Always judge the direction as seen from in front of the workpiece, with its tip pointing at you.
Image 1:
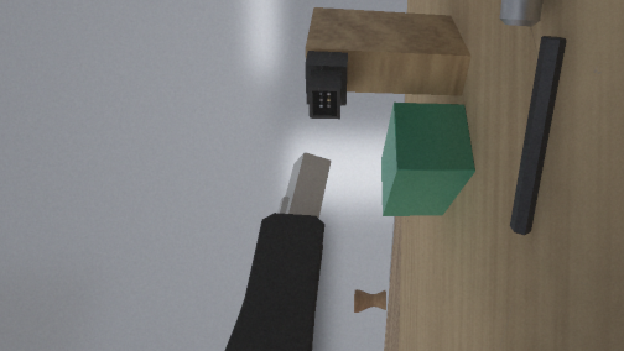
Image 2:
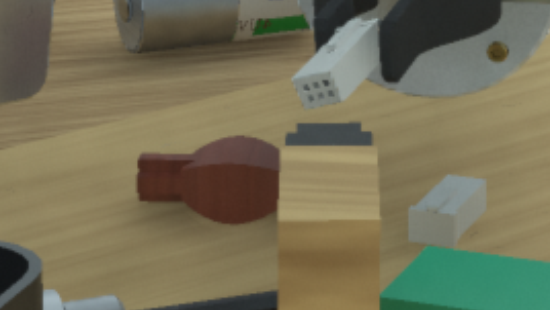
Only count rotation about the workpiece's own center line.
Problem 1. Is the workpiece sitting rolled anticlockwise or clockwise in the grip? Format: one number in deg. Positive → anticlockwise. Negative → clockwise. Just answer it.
19
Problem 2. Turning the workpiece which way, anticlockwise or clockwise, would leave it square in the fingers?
Clockwise
